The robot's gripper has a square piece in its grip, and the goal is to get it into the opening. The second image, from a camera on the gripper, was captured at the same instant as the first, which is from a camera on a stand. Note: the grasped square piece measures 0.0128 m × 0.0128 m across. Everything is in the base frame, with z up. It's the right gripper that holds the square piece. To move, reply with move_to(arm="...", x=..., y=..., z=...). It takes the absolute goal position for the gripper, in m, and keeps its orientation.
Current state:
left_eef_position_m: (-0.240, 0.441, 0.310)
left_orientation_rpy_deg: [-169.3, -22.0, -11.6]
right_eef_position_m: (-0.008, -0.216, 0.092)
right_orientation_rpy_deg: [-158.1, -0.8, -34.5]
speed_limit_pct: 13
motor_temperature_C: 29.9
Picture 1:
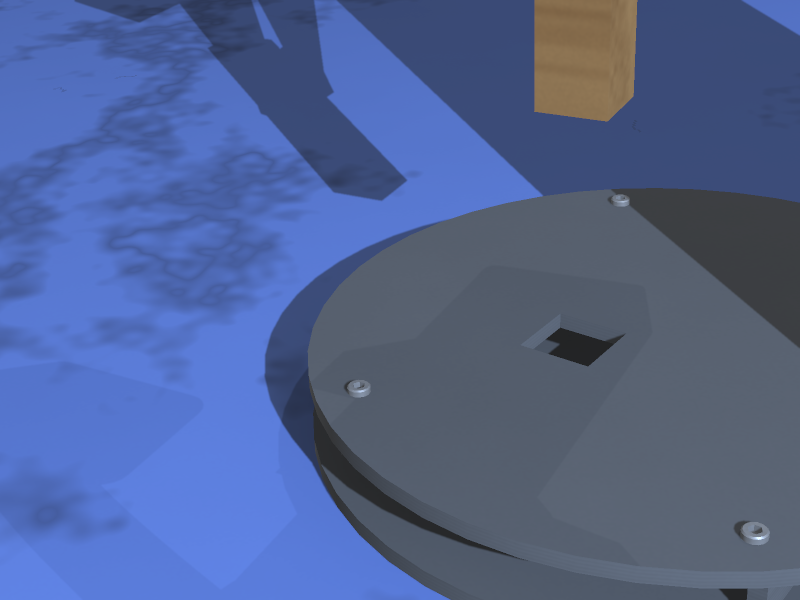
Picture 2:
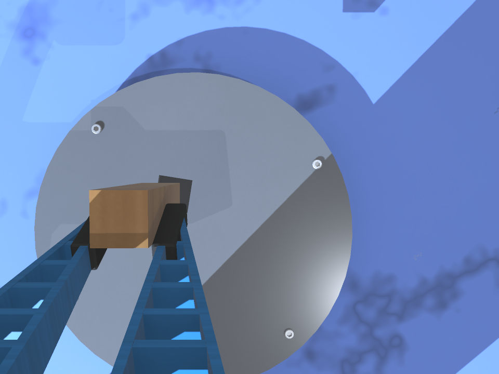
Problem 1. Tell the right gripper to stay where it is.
move_to(arm="right", x=-0.008, y=-0.216, z=0.092)
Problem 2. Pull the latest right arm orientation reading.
[-158.1, -0.8, -34.5]
